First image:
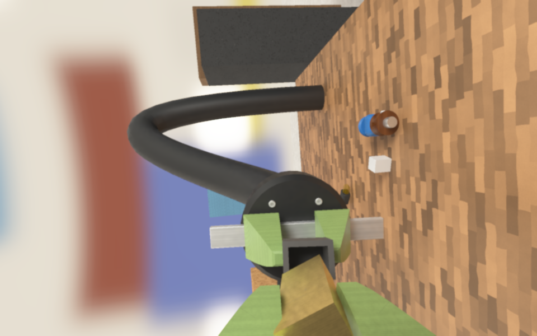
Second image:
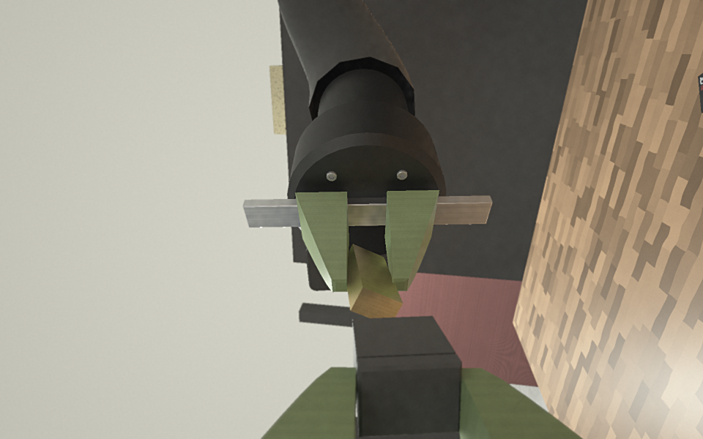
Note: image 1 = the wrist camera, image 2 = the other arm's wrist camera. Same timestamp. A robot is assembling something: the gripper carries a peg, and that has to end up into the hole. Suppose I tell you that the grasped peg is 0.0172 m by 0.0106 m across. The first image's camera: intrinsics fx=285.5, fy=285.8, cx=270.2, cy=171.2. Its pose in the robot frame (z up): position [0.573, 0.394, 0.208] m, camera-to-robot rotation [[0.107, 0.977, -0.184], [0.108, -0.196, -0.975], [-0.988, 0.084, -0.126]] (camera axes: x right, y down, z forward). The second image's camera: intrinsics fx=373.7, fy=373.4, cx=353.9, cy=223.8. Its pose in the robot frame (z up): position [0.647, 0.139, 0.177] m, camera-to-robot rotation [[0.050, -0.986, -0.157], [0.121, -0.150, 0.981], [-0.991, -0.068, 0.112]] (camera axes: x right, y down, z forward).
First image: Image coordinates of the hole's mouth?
[308, 260]

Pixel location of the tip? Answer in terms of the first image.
[307, 276]

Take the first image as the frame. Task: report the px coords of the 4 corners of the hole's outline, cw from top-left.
[288, 247], [327, 245], [329, 273], [289, 274]

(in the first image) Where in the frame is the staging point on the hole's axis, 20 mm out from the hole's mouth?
[311, 266]

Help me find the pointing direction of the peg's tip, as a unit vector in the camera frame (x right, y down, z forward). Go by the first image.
[0.09, 0.03, 1.00]

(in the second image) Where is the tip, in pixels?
[376, 307]

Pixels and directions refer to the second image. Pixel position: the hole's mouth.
[392, 345]

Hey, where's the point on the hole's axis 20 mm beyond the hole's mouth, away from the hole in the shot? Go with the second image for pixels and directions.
[384, 319]

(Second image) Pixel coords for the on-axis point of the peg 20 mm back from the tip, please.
[370, 283]

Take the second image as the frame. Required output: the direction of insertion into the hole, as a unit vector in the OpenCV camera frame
[0.05, 0.16, -0.99]

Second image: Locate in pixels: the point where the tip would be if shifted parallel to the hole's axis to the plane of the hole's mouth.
[385, 336]

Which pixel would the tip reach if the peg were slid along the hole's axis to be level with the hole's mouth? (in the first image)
[304, 267]

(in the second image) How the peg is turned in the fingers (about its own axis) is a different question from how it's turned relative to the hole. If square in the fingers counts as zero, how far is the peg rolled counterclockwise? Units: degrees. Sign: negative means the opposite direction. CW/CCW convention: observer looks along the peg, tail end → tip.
27

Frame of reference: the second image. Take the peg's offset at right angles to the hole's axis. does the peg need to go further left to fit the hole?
no

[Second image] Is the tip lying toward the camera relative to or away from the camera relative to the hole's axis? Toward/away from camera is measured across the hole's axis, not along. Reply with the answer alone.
Toward

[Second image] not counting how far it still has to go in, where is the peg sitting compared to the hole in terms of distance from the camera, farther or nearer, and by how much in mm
nearer, 3.7 mm

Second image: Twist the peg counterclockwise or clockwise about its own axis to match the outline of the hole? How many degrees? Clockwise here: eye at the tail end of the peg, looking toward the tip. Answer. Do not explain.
27 degrees clockwise

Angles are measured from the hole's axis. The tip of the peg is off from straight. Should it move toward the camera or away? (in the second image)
toward
